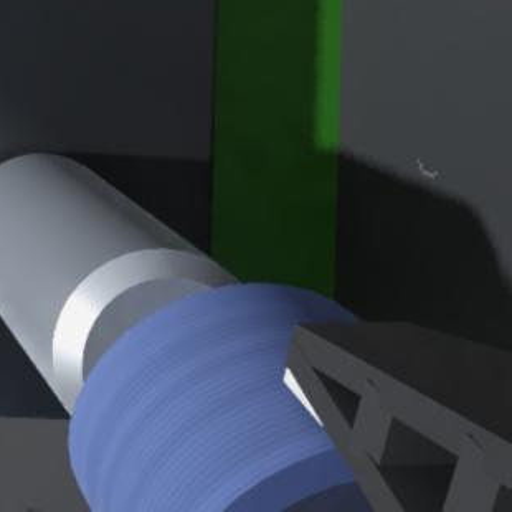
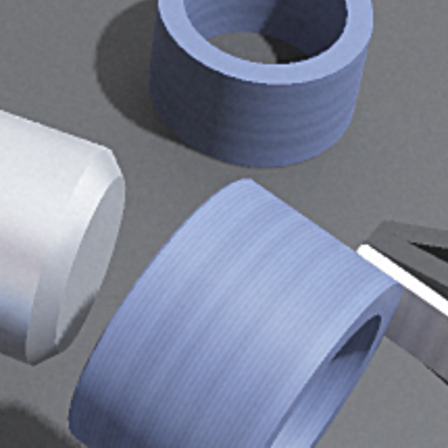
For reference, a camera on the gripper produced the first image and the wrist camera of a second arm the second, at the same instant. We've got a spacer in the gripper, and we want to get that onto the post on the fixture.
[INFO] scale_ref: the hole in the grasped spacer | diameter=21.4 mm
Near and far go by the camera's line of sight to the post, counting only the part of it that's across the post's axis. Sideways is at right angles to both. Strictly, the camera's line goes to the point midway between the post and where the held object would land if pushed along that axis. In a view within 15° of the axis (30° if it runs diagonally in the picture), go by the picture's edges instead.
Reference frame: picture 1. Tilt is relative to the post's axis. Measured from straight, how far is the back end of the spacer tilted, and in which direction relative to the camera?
15°, away from the camera
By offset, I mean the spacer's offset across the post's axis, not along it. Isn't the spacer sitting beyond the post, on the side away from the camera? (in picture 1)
Yes
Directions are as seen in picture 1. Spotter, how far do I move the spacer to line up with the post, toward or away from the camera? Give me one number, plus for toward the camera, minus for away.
+1.4 mm
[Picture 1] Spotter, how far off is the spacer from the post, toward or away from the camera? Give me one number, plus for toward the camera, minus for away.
-1.4 mm
